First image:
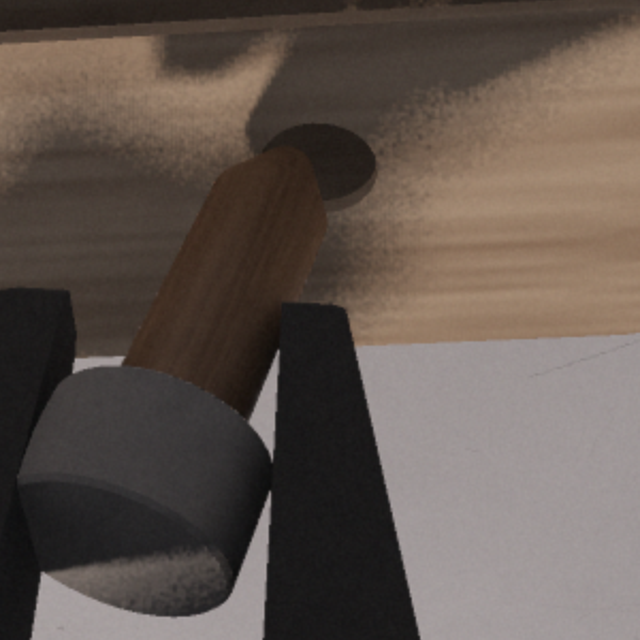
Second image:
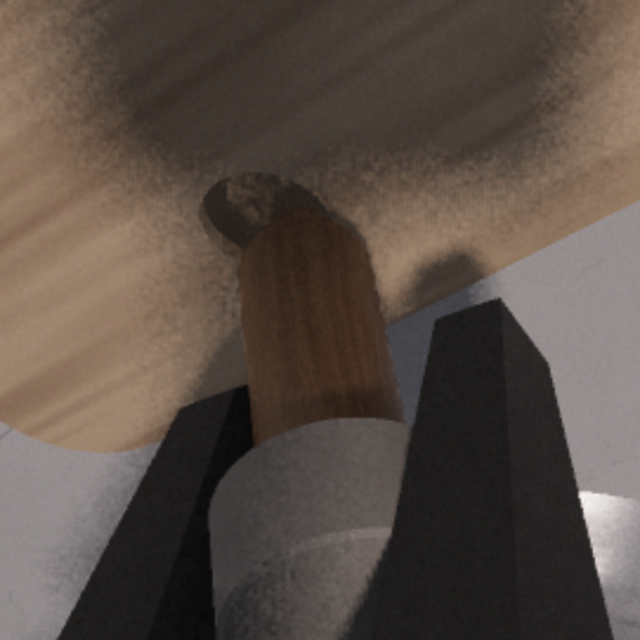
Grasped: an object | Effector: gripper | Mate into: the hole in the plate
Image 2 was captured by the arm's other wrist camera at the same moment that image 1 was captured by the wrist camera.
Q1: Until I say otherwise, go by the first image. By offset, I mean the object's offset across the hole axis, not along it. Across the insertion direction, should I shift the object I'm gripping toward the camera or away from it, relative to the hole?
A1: I should shift it away from the camera.
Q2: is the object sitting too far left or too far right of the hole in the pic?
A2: too far left
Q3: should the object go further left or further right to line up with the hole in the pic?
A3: further right
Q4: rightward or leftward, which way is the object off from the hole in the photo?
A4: leftward
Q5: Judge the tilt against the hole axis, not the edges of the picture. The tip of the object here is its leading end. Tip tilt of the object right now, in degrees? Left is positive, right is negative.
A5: -15°
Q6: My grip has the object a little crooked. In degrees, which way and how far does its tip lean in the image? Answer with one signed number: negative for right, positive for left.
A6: -15°
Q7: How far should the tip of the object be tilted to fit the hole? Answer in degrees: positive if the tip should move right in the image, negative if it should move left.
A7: -15°
